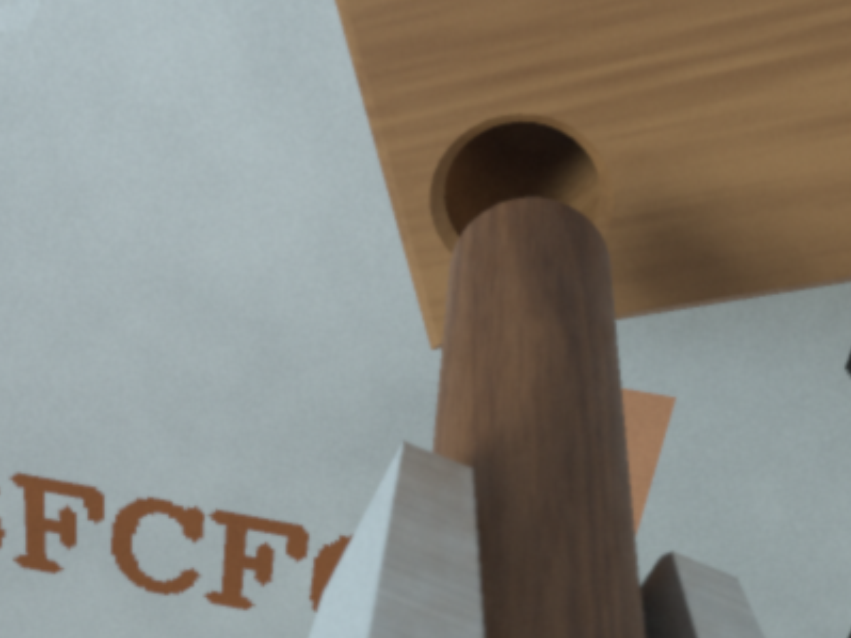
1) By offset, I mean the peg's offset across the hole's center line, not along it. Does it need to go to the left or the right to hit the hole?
left

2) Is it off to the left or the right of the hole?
right

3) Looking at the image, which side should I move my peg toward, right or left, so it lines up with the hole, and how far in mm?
Left, 2.4 mm

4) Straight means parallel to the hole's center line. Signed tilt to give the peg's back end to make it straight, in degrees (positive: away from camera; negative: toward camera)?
+4°

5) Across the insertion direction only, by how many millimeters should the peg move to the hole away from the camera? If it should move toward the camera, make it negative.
+1.1 mm

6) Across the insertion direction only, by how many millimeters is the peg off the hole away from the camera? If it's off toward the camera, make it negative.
-1.1 mm

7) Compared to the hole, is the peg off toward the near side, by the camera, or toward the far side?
Toward the near side, 1.1 mm.

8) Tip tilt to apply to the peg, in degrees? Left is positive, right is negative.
-4°

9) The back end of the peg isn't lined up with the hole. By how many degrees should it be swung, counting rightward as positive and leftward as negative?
-4°
